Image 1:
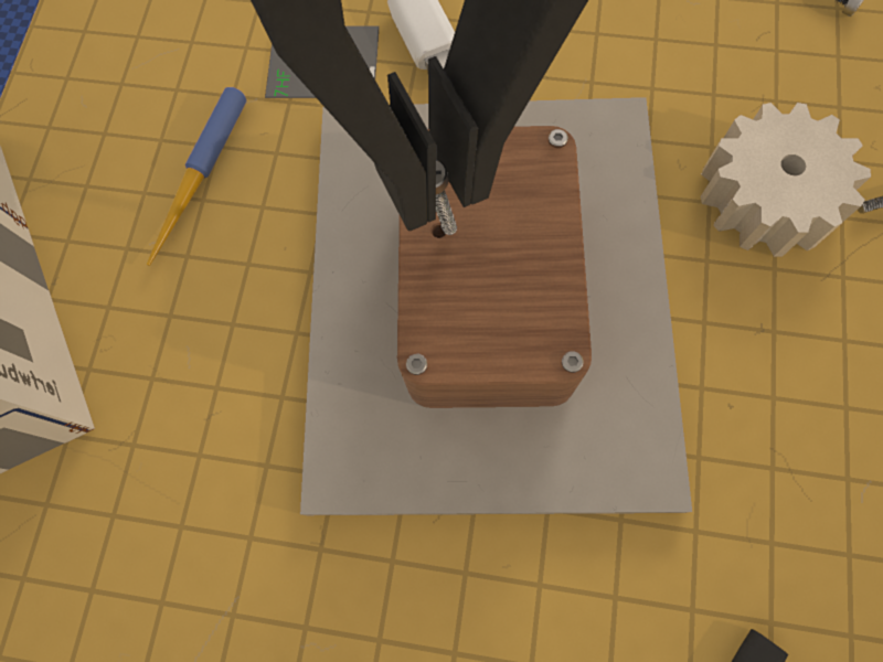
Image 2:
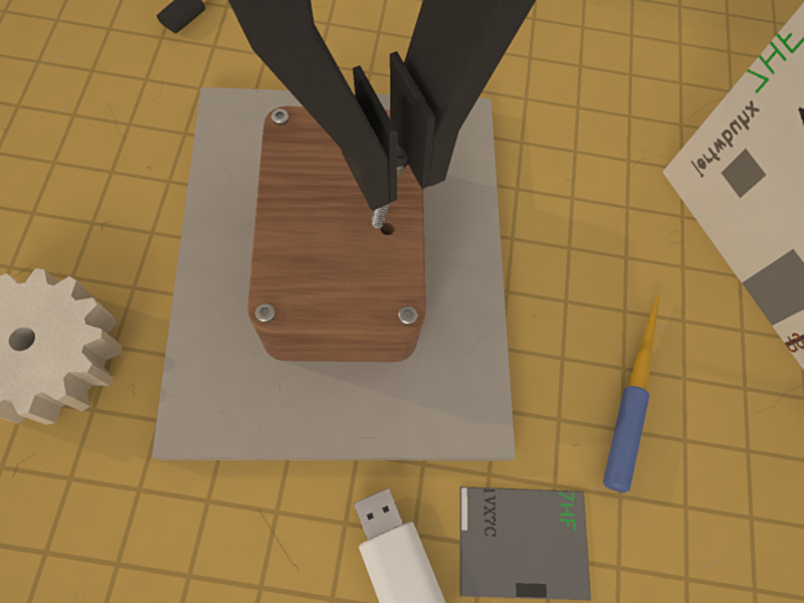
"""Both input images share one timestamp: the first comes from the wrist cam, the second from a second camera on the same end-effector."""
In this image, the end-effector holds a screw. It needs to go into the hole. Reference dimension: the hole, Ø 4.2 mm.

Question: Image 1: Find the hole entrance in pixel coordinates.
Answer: [438, 230]
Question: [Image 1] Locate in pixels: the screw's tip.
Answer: [450, 228]
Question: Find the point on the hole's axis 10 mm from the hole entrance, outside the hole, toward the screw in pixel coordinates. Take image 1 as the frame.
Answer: [437, 214]
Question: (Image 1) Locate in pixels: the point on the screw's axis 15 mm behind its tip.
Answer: [442, 206]
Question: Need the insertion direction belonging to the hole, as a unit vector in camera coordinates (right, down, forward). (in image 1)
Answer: [0.04, 0.30, 0.95]
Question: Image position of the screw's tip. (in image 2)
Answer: [377, 223]
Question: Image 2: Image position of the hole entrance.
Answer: [387, 228]
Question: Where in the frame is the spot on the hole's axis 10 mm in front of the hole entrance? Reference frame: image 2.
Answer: [388, 212]
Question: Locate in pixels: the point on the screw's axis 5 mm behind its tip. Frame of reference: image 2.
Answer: [379, 214]
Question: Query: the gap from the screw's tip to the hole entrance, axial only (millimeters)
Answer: 2
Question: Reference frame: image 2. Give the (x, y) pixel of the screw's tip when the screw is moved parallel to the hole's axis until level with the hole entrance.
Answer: [376, 226]
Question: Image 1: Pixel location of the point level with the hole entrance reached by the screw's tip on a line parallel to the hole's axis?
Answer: [450, 232]
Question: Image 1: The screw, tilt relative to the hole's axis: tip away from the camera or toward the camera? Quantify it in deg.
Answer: 3° away
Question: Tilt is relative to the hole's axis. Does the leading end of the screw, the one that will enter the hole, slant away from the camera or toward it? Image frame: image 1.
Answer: away
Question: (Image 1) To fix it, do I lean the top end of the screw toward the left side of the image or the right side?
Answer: Right side
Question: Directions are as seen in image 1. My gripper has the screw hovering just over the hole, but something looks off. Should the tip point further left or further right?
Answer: Further left.
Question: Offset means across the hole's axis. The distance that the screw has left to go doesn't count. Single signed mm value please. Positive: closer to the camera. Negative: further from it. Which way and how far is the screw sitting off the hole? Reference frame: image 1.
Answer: 1
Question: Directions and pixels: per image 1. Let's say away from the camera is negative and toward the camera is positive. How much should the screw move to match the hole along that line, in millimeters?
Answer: -1 mm
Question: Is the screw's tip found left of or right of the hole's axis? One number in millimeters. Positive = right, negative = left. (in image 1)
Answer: 3
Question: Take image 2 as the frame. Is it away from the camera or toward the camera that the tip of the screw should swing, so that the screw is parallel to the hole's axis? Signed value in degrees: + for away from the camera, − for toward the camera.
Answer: 3
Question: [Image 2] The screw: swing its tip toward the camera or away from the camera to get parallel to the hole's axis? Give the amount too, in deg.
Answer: 3° away
